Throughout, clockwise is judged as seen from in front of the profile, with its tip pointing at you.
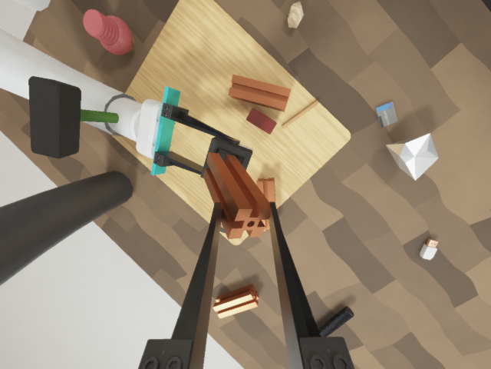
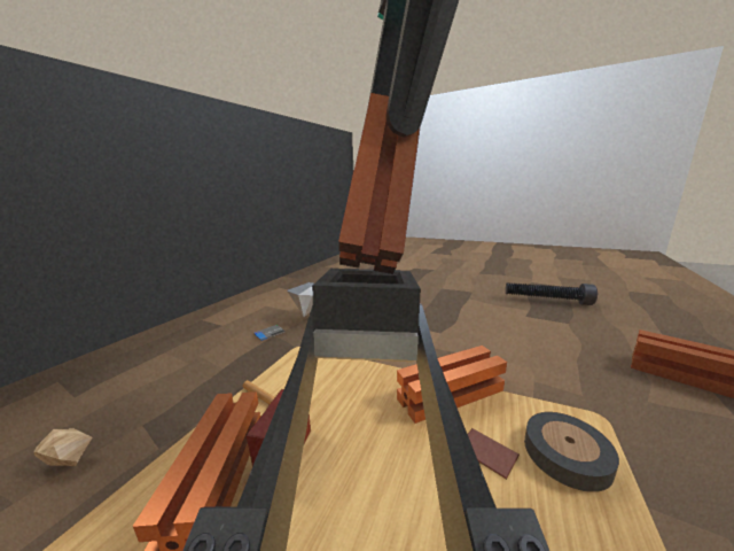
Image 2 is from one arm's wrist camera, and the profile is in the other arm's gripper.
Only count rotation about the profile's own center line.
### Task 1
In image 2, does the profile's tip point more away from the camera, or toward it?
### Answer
Toward

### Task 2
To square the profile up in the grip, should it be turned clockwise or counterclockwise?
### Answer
Clockwise

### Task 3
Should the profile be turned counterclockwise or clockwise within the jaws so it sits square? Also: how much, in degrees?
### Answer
Clockwise, 19°

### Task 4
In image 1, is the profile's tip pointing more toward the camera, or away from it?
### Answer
Away
